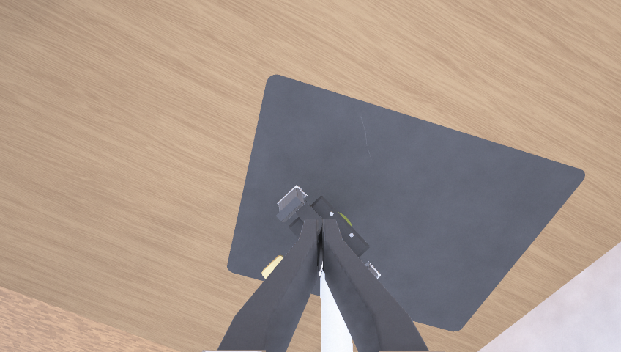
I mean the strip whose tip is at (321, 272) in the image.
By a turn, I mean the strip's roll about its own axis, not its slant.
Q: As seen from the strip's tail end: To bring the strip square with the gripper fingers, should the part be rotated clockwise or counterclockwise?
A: Counterclockwise
